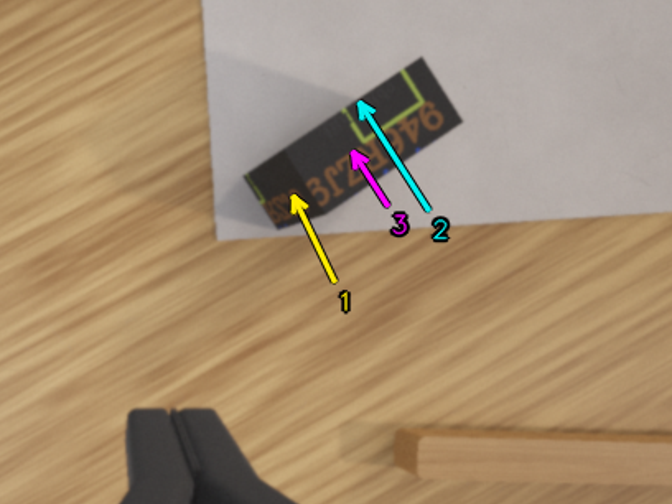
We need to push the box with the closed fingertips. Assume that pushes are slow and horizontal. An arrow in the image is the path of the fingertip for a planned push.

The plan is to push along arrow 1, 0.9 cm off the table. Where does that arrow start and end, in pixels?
From (334, 281) to (294, 197)

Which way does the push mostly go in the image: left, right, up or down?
up

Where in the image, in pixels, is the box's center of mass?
(343, 151)

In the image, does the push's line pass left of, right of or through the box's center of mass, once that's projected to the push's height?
Left of it

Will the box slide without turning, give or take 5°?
No
